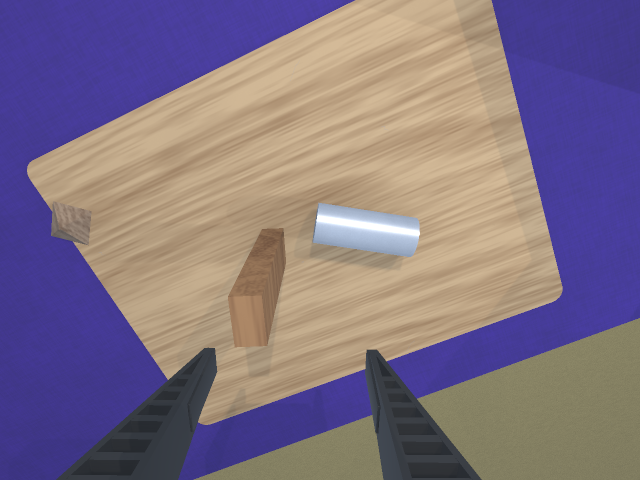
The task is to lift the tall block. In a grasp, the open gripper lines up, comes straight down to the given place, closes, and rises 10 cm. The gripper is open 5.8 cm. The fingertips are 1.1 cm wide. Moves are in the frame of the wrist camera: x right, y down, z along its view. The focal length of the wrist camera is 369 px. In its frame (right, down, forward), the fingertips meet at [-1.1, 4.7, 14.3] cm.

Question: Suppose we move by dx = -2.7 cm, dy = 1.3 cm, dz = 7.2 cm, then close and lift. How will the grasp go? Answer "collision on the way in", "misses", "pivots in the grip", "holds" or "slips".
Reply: misses
